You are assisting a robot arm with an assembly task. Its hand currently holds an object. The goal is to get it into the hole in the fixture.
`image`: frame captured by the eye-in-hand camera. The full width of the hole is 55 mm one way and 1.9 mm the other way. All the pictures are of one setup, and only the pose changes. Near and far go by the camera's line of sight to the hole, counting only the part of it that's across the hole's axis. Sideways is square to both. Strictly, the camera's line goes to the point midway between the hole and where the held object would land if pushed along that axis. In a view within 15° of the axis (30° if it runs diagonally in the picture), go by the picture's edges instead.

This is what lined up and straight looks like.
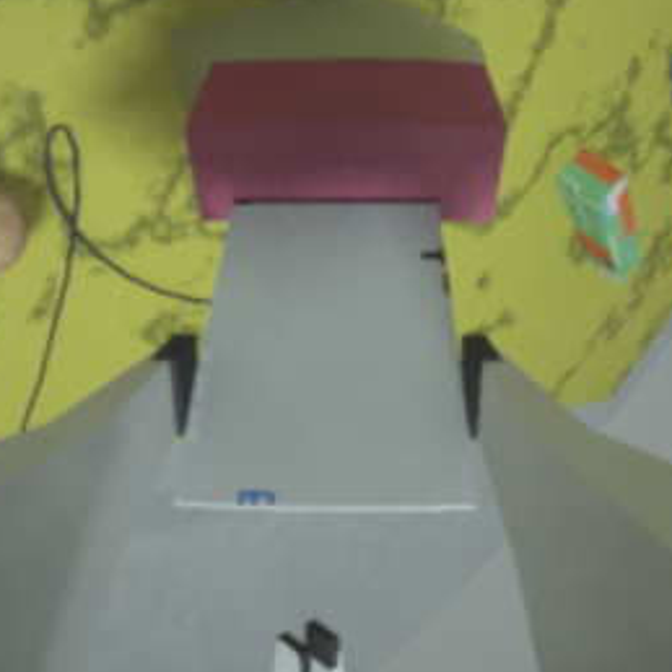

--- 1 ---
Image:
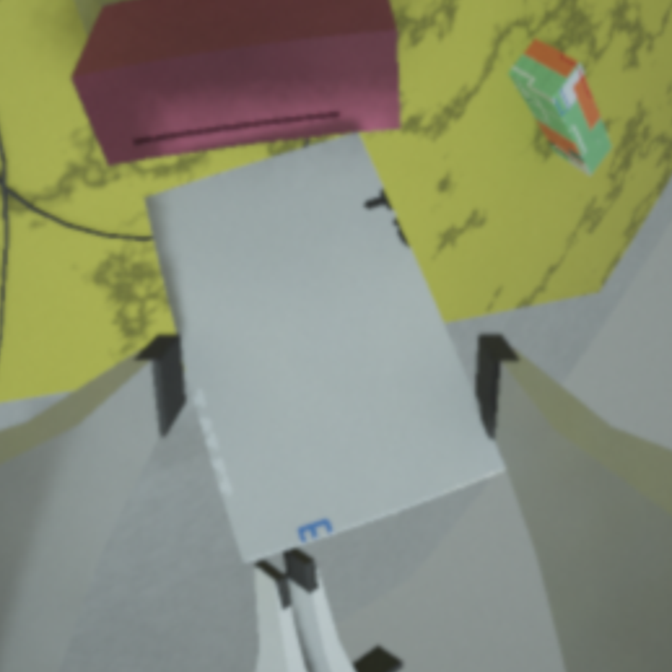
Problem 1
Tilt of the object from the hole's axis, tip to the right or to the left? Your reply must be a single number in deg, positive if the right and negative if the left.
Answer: -17
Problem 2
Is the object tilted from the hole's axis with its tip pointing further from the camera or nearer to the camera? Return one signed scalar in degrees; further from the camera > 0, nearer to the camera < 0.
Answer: -10
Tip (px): (251, 164)
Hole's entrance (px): (233, 127)
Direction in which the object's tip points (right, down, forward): [-0.34, -0.86, 0.38]

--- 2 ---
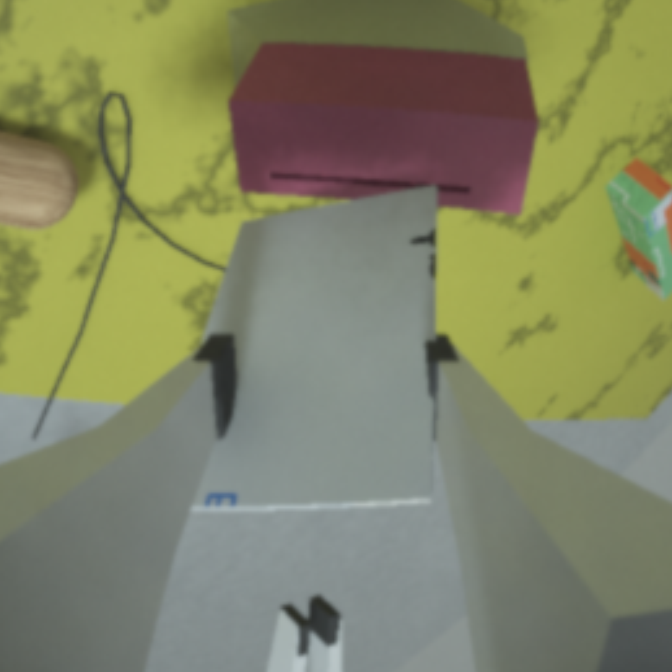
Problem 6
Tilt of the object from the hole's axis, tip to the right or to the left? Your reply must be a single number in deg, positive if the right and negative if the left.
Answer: -2
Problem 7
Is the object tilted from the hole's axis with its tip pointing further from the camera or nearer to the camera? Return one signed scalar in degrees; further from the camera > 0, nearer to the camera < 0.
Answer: 0
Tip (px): (335, 204)
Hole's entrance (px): (368, 182)
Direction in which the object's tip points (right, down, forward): [0.09, -0.72, 0.69]

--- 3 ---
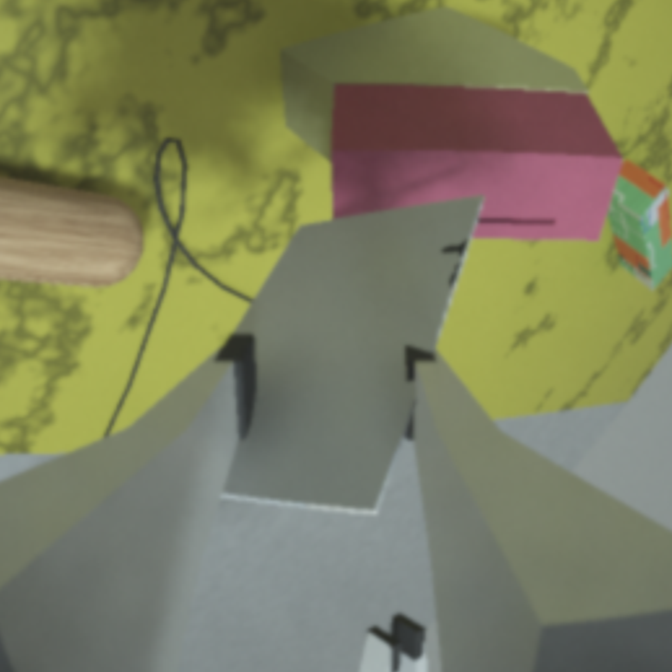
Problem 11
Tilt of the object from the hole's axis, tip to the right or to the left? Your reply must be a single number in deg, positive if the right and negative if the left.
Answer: 19
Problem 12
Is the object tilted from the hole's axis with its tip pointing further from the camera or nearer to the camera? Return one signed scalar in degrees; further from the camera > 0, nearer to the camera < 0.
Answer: 3
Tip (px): (386, 211)
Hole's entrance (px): (462, 221)
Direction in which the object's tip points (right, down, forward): [0.32, -0.68, 0.66]

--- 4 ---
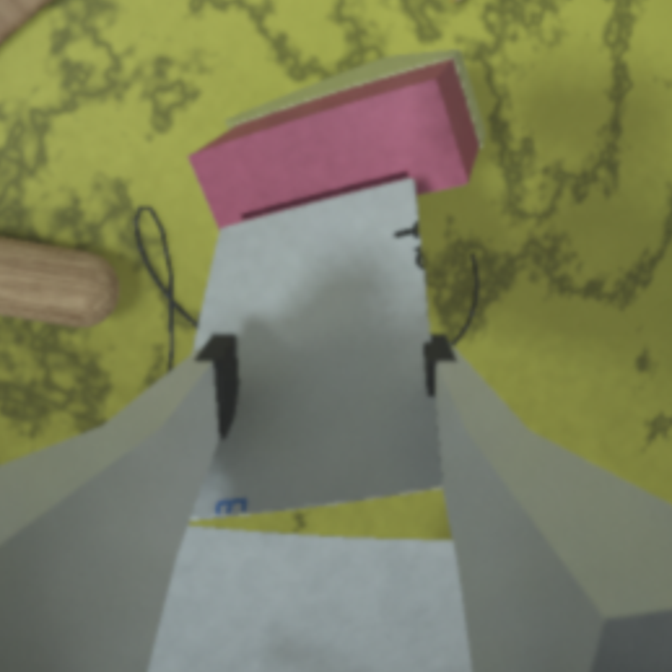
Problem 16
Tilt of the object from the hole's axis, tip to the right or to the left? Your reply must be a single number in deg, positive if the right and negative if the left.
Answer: -14
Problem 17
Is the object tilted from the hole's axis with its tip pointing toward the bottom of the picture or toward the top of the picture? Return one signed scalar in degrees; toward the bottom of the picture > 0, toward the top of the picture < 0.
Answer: -16
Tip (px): (313, 204)
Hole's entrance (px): (319, 196)
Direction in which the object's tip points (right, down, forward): [0.00, -0.72, 0.70]

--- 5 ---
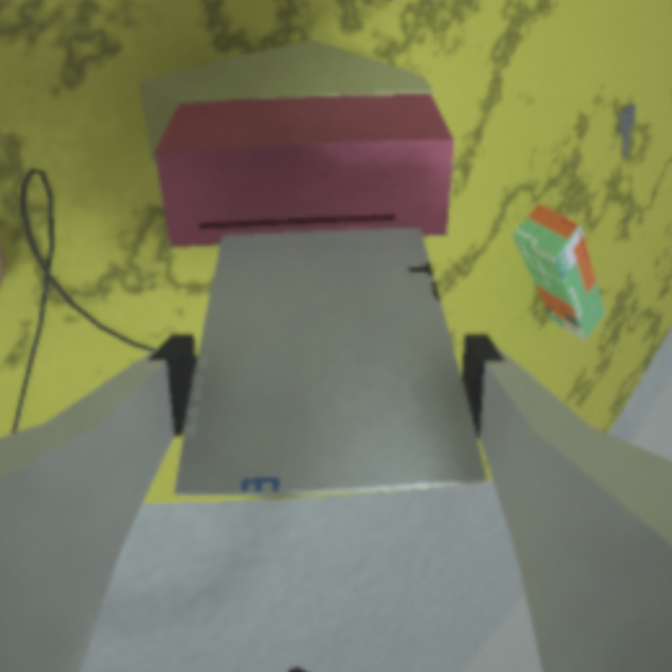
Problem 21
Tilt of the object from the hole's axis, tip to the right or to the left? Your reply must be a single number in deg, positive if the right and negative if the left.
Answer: 0
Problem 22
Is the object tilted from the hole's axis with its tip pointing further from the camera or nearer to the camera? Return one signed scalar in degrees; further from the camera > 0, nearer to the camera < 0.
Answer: 1
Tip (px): (321, 232)
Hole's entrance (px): (296, 221)
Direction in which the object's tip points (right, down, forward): [-0.06, -0.59, 0.81]

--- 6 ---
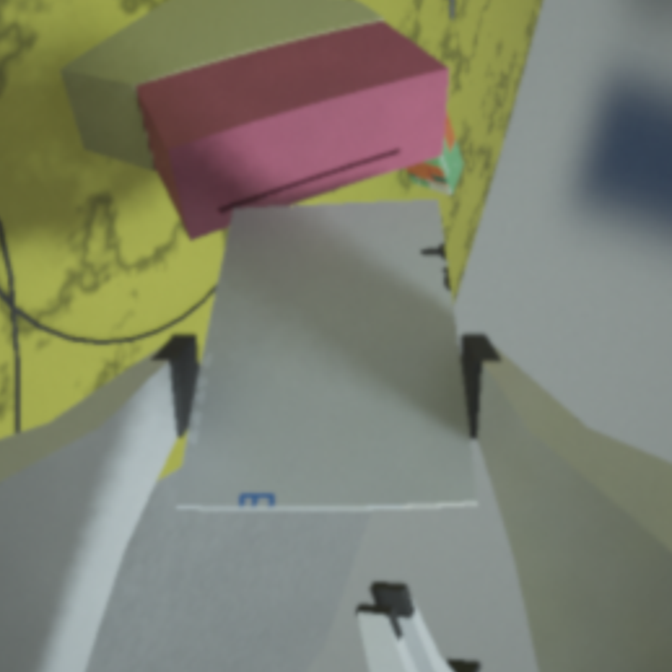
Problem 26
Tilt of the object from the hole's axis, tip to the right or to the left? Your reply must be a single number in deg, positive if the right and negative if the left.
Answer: 24
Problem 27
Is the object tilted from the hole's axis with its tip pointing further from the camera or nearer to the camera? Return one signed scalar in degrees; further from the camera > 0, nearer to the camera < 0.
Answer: 16
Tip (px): (334, 204)
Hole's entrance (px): (312, 179)
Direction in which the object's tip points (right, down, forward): [0.00, -0.72, 0.70]

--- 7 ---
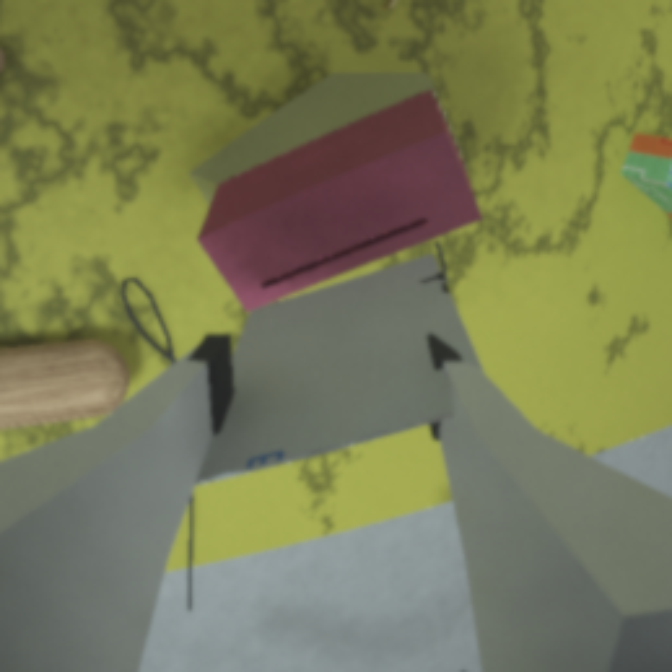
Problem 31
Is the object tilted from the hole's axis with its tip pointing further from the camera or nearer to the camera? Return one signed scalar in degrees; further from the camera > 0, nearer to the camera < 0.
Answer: 17
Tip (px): (340, 283)
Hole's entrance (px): (341, 254)
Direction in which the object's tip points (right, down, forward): [-0.01, -0.33, 0.94]
